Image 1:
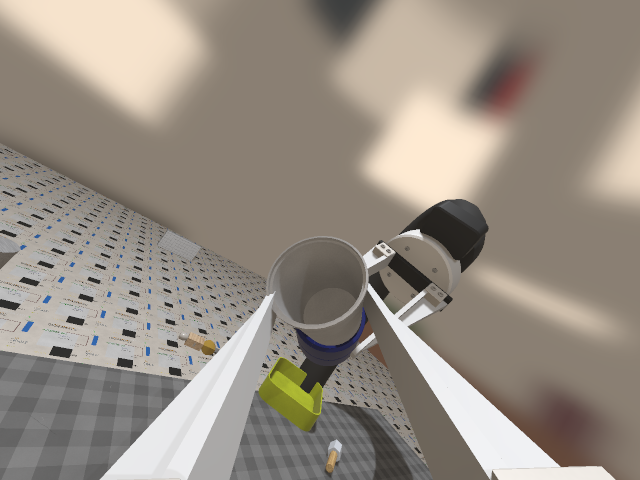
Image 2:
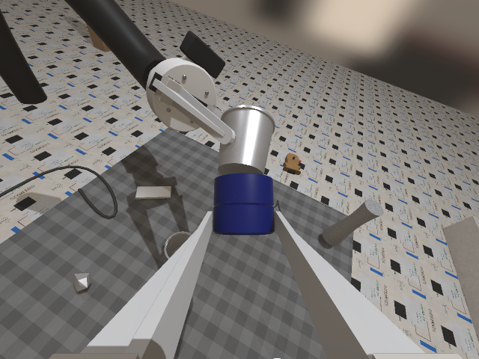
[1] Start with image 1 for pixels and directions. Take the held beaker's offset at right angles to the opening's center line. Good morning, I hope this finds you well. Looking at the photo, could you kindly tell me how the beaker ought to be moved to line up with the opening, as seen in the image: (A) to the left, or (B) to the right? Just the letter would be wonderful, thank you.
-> A

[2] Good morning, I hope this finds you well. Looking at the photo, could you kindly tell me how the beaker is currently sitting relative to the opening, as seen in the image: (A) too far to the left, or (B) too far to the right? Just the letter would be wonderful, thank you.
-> B

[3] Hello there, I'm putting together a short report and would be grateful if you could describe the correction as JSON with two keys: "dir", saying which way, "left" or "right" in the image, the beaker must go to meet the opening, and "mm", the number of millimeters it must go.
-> {"dir": "left", "mm": 1.3}

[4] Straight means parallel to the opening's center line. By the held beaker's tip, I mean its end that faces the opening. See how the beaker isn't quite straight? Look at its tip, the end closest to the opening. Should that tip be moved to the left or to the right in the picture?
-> Left

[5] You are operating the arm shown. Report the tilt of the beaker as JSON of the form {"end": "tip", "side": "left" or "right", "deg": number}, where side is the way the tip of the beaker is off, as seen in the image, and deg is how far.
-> {"end": "tip", "side": "right", "deg": 12}

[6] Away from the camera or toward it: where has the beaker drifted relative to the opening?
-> Toward it

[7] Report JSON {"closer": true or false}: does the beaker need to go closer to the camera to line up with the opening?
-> {"closer": false}
